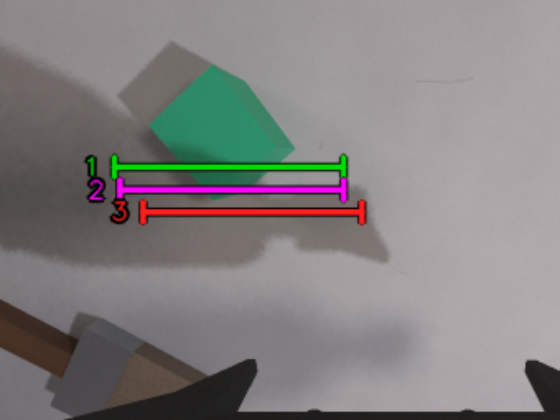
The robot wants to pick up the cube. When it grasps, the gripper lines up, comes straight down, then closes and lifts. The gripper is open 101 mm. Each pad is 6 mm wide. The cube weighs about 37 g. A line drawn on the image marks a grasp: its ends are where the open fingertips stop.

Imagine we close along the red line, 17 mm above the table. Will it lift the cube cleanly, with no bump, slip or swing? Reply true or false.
false
